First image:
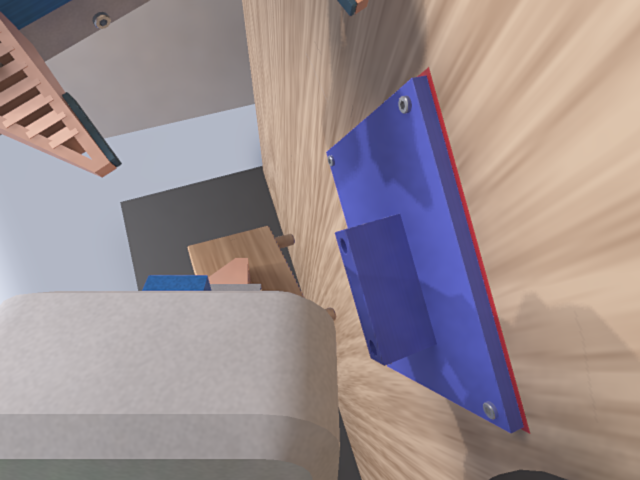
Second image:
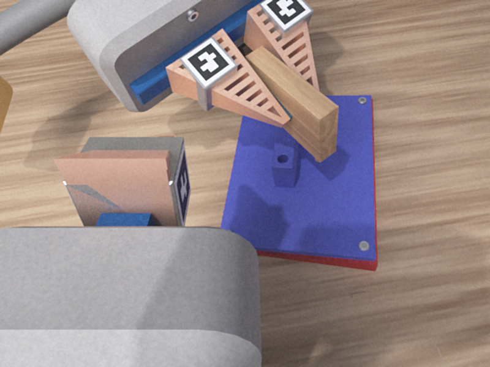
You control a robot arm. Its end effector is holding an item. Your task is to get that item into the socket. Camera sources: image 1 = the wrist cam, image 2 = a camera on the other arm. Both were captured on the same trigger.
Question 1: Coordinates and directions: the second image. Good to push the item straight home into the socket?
No. Roll the item 44° clockwise, as seen from its rear end. Move the item 4 mm left and 13 mm to the far side. Then slide it straight in.
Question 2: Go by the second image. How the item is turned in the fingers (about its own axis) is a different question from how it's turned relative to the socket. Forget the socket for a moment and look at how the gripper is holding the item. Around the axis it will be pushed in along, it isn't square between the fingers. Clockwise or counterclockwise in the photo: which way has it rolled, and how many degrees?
clockwise, 4 degrees
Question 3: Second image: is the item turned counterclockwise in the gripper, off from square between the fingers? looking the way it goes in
no
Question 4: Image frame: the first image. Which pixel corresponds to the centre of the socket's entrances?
(357, 297)
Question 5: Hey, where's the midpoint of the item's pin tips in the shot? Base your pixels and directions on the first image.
(312, 273)
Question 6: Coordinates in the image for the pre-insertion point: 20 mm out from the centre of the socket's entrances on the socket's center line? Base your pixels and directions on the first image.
(304, 316)
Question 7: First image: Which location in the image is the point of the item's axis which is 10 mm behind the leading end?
(285, 281)
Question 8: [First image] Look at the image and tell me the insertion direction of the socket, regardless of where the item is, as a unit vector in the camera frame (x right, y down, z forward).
[0.92, -0.27, 0.29]
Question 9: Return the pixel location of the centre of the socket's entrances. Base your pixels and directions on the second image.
(286, 130)
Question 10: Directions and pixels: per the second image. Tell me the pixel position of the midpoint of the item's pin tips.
(294, 135)
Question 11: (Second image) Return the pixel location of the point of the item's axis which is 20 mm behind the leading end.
(291, 108)
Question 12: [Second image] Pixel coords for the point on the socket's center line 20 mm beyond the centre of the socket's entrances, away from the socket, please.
(283, 104)
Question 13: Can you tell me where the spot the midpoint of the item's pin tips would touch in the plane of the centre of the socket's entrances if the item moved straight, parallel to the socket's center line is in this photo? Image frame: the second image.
(295, 148)
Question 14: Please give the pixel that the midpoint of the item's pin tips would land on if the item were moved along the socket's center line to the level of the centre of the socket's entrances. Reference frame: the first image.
(342, 263)
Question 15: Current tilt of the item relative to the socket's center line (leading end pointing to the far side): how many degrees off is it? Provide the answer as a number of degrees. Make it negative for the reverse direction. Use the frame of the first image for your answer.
+1
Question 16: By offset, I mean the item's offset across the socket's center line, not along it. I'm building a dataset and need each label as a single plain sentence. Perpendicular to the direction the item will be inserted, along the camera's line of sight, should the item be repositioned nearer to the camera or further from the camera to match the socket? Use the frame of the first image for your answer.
It should be repositioned nearer to the camera.
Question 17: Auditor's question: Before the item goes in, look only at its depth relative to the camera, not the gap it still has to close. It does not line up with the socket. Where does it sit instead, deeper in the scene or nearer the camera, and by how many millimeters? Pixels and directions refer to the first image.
Deeper in the scene, 4 mm
